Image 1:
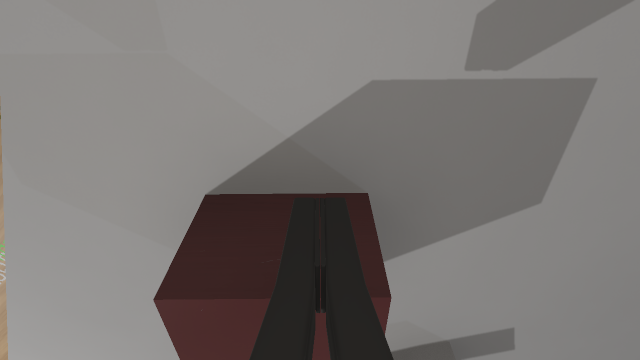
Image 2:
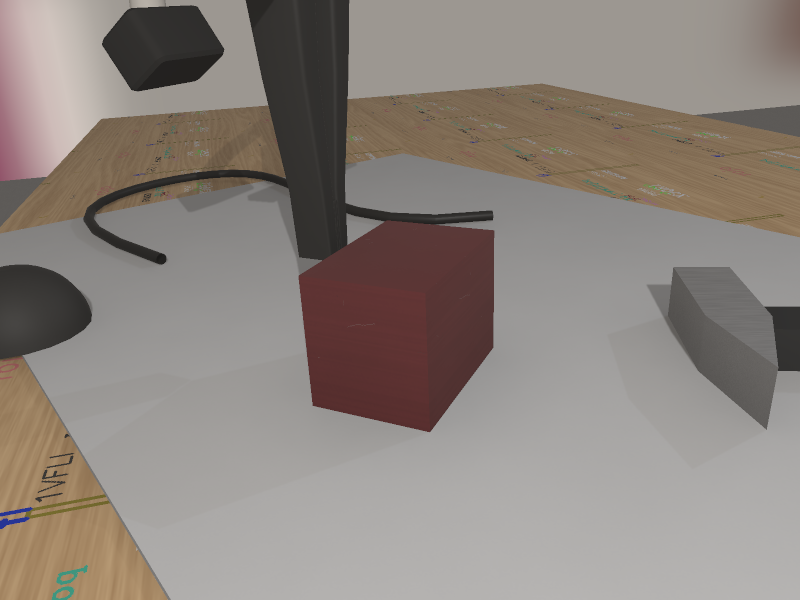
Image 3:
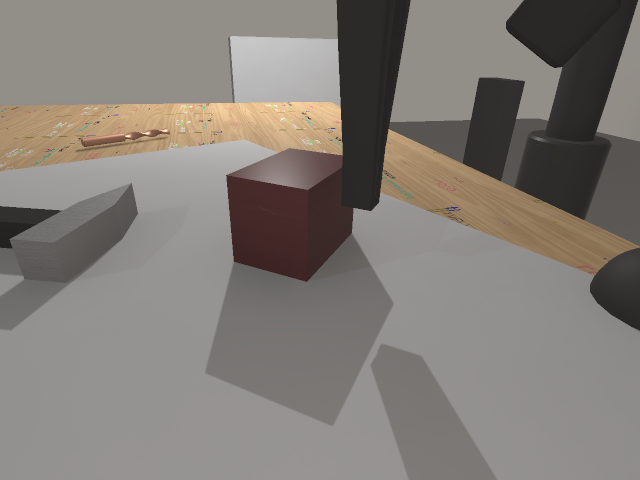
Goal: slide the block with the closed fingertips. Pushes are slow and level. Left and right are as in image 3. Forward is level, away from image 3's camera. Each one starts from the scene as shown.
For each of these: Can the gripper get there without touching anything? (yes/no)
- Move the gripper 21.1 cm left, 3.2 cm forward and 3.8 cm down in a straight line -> no
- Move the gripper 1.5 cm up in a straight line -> yes
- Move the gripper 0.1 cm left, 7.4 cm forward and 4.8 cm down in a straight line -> no
